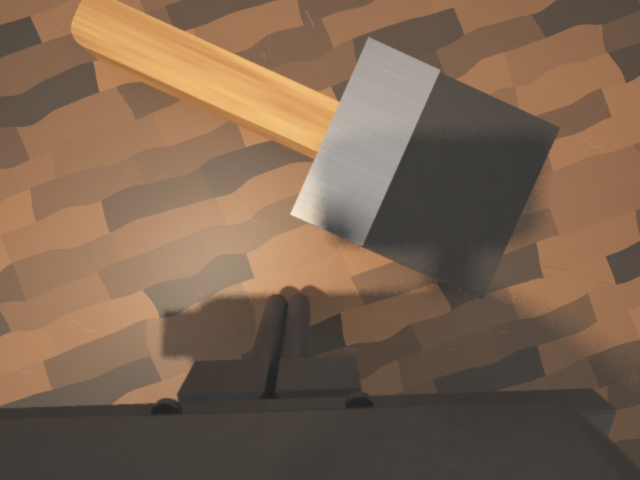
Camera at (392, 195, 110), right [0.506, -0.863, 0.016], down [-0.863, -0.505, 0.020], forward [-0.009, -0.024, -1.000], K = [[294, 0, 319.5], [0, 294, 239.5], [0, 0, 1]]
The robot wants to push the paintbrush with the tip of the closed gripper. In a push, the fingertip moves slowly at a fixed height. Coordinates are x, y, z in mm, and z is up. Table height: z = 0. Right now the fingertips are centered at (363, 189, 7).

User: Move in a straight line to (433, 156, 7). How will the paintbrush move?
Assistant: It slides, and turns counterclockwise by about 25° (seen from above).
